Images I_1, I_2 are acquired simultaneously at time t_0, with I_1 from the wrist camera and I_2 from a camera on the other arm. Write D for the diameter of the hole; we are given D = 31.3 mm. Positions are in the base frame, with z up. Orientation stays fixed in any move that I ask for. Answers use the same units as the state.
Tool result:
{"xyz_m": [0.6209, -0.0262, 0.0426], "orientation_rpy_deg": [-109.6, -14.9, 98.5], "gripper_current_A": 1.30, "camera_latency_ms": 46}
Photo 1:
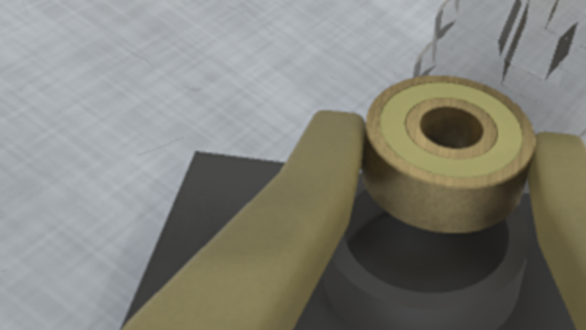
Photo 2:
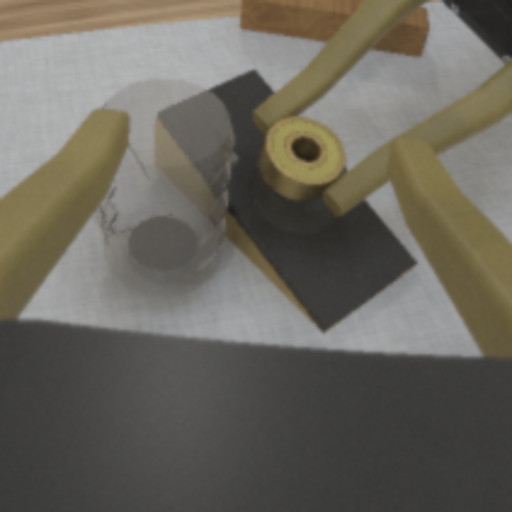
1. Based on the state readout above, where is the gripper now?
[0.6209, -0.0262, 0.0426]
